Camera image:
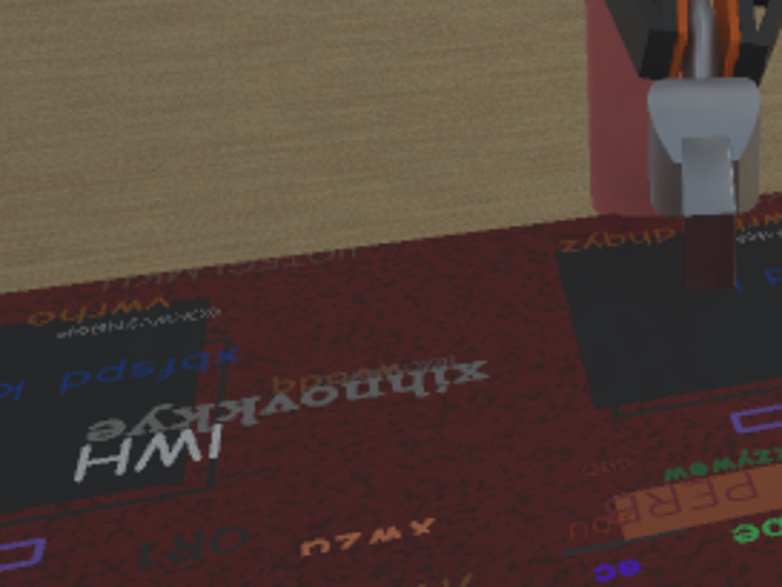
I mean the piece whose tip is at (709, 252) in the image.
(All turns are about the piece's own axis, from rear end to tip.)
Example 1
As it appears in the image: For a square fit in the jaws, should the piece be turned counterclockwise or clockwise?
Clockwise
